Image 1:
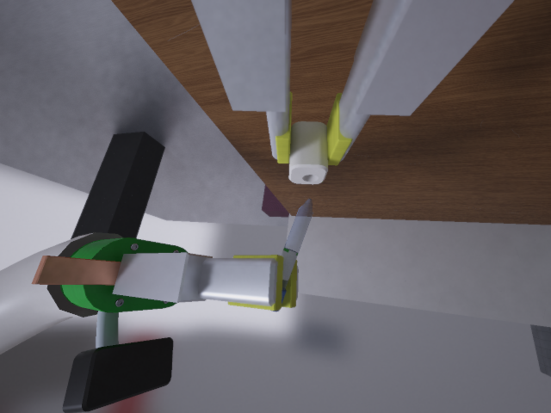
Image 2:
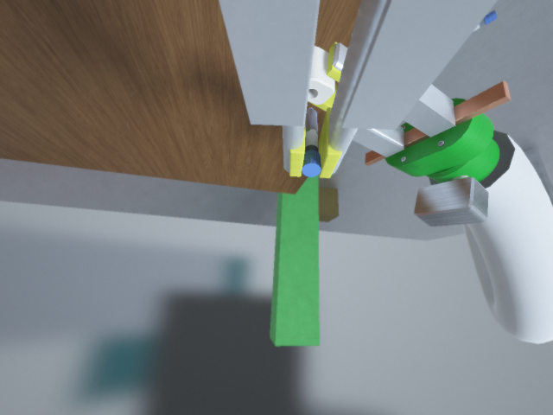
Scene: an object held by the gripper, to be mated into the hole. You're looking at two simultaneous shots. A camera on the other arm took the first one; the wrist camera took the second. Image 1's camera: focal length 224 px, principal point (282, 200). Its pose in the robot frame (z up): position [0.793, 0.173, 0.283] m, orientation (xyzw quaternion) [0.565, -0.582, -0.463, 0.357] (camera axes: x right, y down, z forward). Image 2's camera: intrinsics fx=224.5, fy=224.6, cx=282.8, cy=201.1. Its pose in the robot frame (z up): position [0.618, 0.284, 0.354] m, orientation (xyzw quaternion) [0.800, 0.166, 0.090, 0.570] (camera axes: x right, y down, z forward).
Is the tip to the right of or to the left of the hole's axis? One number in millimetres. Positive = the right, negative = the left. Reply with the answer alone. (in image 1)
0
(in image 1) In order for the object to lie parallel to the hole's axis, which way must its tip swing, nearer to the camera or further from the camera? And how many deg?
9° further
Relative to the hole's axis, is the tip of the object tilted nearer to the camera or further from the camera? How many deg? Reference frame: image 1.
9° nearer
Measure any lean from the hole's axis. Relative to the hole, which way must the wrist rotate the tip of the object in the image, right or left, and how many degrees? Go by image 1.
Left, 20 degrees
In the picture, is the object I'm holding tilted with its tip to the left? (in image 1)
No
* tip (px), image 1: (310, 199)
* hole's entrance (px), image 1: (310, 178)
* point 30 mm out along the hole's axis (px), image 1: (310, 230)
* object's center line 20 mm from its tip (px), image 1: (297, 233)
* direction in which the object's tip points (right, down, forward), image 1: [0.36, -0.92, 0.13]
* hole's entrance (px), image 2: (311, 93)
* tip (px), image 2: (310, 108)
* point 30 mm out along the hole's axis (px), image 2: (310, 131)
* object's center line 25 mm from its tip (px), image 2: (310, 130)
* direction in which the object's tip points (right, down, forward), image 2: [0.07, -0.79, 0.61]
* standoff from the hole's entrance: 12 mm
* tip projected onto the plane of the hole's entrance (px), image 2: (311, 93)
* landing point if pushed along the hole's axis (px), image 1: (310, 178)
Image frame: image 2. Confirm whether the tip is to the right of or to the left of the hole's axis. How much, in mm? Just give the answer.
0 mm
